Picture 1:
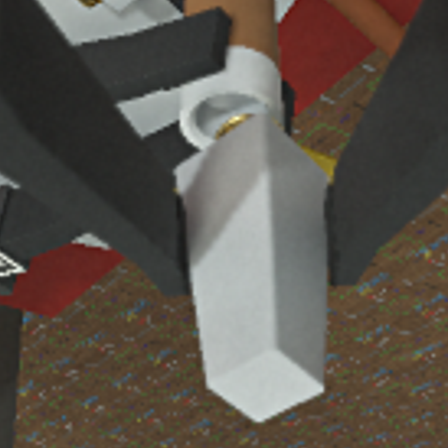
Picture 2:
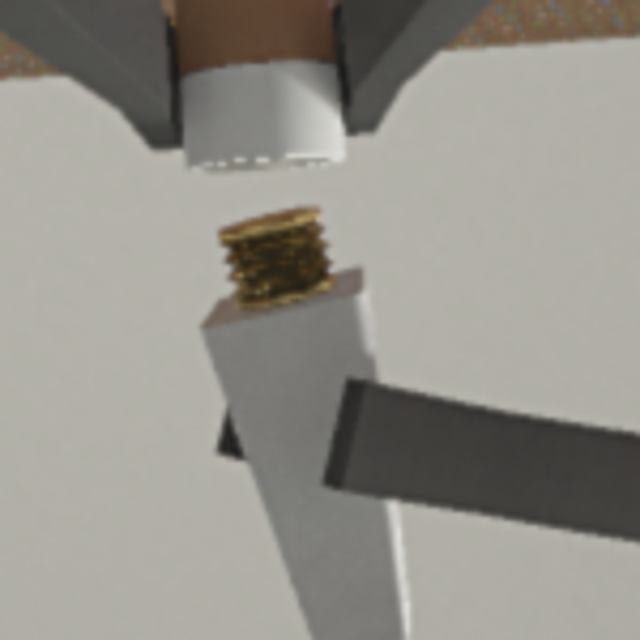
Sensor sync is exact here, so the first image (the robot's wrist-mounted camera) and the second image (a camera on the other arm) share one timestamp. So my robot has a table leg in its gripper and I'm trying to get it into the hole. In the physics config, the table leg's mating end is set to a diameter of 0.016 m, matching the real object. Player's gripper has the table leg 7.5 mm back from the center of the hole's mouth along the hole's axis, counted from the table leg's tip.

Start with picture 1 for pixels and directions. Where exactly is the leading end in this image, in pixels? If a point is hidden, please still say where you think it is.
[250, 141]

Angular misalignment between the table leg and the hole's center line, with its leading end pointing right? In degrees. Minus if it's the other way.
-2

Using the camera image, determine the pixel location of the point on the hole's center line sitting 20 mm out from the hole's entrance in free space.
[231, 194]

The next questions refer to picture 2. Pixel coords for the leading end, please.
[267, 218]

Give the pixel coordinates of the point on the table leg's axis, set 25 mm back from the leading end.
[307, 382]

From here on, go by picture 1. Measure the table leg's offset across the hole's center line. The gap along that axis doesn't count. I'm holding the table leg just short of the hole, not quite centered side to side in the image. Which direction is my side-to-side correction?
Leftward.

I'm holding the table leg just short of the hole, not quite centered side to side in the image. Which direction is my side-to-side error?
Rightward.

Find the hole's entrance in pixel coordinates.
[231, 122]

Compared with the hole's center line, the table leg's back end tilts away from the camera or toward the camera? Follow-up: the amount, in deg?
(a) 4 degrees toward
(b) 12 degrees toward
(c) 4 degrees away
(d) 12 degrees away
b

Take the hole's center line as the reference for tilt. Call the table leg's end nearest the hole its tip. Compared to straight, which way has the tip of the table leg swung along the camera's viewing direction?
Away from the camera

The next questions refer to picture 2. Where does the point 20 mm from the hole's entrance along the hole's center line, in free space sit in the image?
[275, 306]

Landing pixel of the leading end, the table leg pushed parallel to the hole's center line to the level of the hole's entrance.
[264, 167]

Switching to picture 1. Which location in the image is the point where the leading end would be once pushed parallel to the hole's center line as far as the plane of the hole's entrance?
[249, 115]

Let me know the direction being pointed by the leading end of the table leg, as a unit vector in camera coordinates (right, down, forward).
[0.04, -0.67, 0.74]

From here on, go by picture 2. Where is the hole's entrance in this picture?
[265, 164]

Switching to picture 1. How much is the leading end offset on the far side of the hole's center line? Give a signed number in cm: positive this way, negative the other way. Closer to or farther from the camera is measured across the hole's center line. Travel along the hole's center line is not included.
-0.23

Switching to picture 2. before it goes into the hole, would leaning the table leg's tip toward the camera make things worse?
yes

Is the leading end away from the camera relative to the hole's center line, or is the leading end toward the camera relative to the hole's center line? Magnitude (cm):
0.46 cm away

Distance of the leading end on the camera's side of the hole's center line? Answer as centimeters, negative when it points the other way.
-0.46
